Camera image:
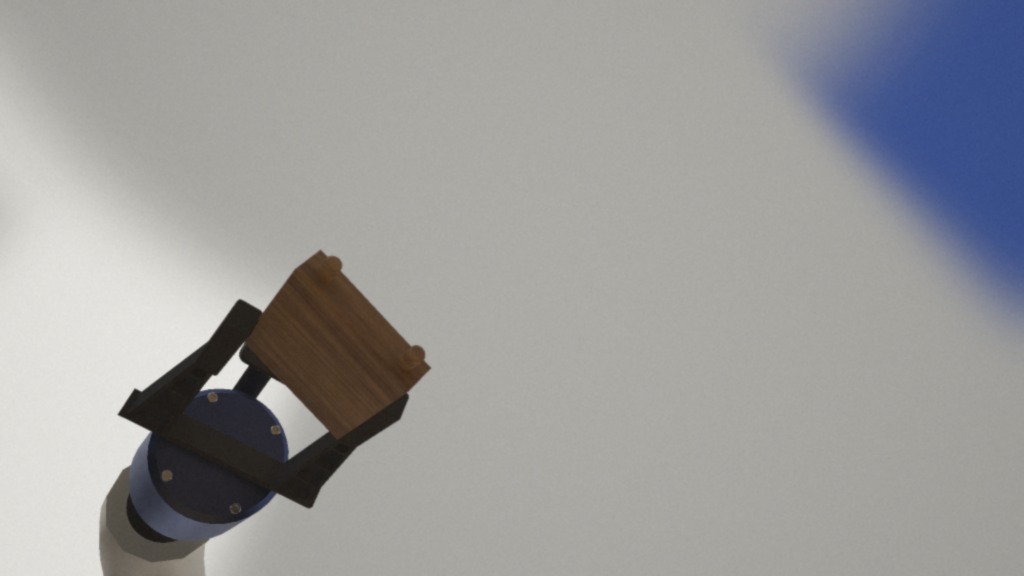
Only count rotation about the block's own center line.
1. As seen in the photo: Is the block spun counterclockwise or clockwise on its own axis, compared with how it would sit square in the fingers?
Clockwise
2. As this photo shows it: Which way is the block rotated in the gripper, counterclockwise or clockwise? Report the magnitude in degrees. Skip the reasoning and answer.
Clockwise, 19 deg
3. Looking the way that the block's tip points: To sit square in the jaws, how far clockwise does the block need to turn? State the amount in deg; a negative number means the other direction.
19
